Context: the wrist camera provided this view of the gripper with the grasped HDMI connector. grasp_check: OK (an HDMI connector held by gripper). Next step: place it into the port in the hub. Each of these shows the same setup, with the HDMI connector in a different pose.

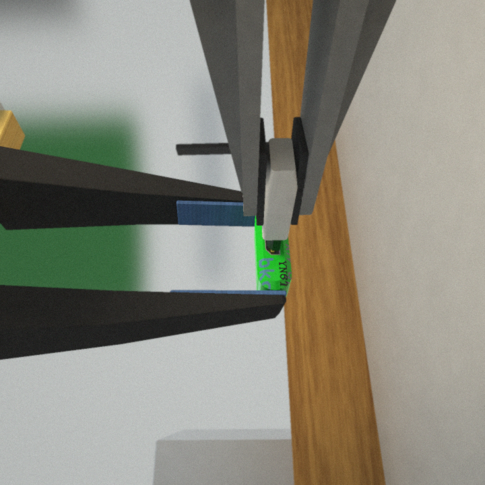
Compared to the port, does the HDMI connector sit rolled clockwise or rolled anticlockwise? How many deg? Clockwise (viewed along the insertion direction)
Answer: 0 deg

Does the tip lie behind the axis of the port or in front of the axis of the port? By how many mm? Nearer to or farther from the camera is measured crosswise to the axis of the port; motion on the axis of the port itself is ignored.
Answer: 0.0 mm

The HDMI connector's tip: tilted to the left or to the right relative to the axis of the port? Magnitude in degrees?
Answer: 0 deg

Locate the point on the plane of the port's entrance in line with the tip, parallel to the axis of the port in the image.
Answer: (271, 237)

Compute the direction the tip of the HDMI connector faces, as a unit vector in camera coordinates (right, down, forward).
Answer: [0.01, 0.51, 0.86]

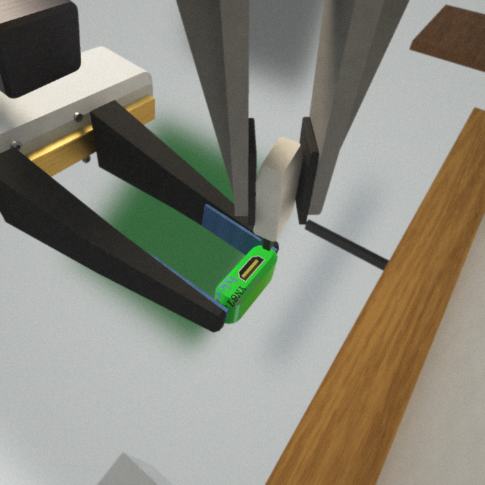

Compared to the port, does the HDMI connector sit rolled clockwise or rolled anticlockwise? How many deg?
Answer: 7 deg anticlockwise

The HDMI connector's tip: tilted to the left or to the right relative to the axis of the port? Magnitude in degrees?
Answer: 4 deg right

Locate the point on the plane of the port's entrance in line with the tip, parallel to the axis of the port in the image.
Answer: (263, 269)

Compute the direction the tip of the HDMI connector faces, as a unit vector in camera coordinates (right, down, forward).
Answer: [0.01, 0.51, 0.86]

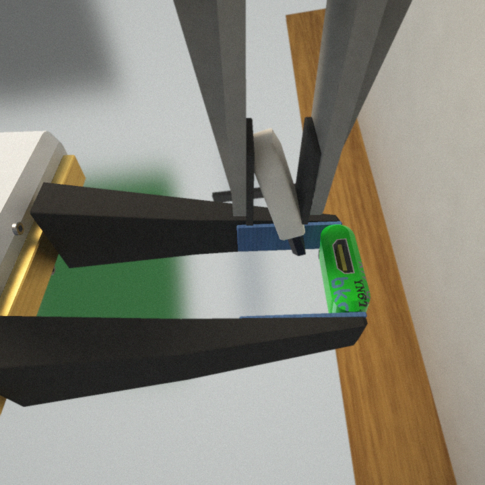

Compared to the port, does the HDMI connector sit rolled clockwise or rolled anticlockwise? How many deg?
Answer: 0 deg

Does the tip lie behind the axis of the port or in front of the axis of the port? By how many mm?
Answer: 2.7 mm behind

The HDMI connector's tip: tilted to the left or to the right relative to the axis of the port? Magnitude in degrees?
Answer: 15 deg right

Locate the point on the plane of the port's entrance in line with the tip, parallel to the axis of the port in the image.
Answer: (298, 246)

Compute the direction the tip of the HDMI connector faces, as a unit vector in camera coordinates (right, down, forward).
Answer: [0.35, 0.74, 0.57]

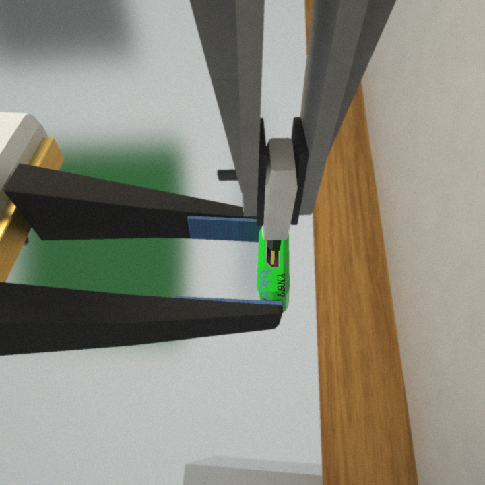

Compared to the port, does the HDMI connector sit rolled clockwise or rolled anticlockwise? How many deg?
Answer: 4 deg anticlockwise

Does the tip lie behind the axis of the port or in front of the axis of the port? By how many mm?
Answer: 0.1 mm in front

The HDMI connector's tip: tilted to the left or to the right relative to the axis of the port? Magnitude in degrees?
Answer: 5 deg left

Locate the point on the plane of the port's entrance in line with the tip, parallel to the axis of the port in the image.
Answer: (272, 251)

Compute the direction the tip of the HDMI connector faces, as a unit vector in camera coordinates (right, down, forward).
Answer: [0.01, 0.51, 0.86]

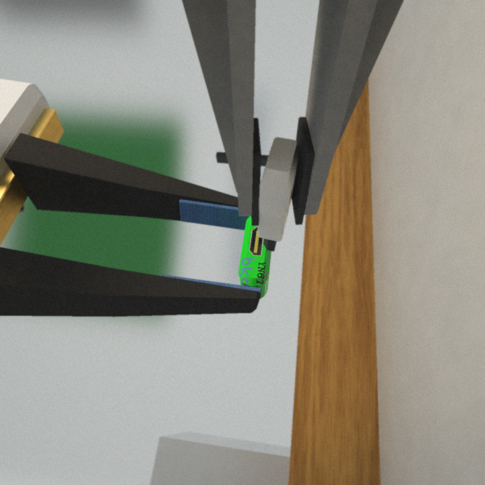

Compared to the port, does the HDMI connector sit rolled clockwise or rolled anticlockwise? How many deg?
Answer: 7 deg clockwise

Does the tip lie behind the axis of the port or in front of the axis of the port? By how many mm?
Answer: 7.5 mm in front

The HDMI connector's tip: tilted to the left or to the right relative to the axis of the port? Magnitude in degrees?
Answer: 1 deg left

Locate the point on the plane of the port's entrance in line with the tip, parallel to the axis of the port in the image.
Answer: (270, 256)

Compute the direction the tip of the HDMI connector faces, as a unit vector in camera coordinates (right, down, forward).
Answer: [0.01, 0.51, 0.86]

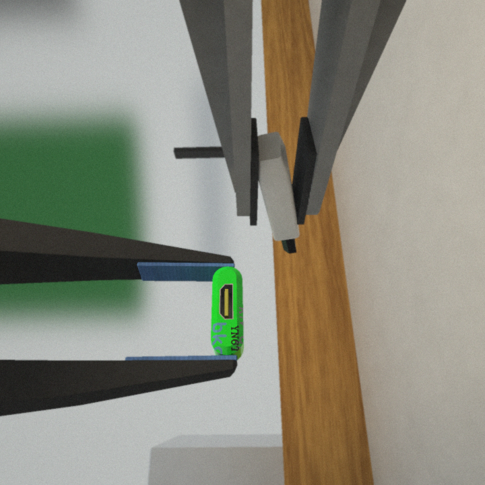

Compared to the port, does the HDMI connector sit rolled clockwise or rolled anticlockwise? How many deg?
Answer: 0 deg

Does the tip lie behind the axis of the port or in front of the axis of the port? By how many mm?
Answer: 17.5 mm behind

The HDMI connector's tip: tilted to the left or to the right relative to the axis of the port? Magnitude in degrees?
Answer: 14 deg right

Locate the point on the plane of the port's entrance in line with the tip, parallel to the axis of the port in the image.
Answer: (283, 265)

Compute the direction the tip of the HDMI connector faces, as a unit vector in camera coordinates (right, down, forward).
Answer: [0.23, 0.62, 0.75]

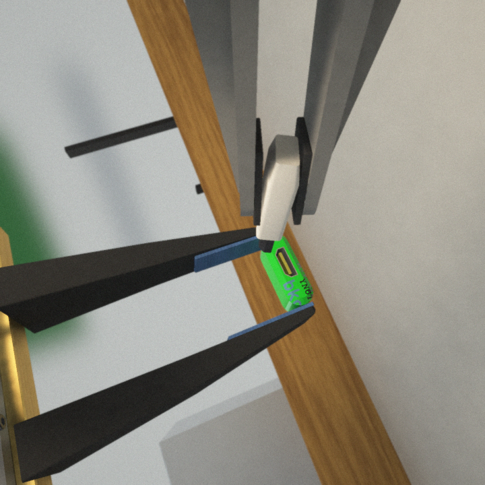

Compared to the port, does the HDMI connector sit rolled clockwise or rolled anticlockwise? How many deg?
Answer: 26 deg clockwise

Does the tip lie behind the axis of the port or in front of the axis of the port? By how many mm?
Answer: 5.8 mm in front

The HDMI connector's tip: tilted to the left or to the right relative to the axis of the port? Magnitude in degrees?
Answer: 2 deg left

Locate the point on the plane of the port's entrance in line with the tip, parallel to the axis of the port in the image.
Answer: (259, 267)

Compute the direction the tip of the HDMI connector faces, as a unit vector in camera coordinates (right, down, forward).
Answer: [-0.10, 0.57, 0.82]

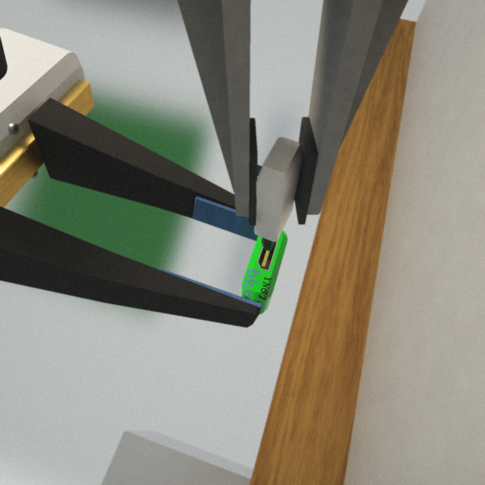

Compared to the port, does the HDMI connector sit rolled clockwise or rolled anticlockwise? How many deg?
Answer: 8 deg clockwise

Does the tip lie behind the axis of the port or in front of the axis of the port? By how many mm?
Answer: 0.1 mm behind

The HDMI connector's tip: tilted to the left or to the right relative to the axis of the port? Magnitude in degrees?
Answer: 4 deg right

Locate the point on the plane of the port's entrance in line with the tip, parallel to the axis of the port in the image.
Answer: (267, 253)

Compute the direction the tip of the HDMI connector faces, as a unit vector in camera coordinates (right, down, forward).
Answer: [0.01, 0.51, 0.86]
